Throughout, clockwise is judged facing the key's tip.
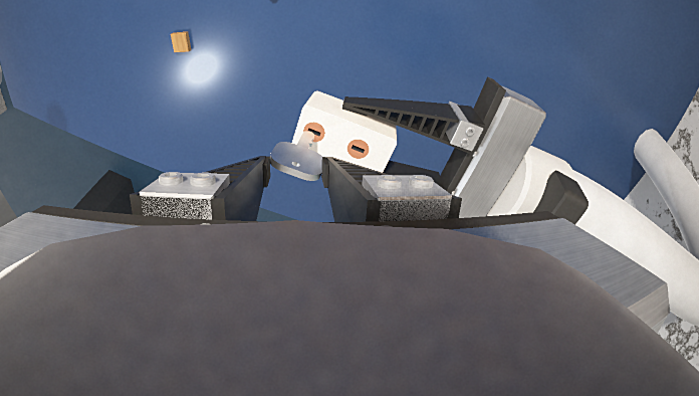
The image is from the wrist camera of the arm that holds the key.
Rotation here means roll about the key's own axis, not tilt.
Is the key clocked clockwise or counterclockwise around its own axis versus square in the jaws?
Counterclockwise
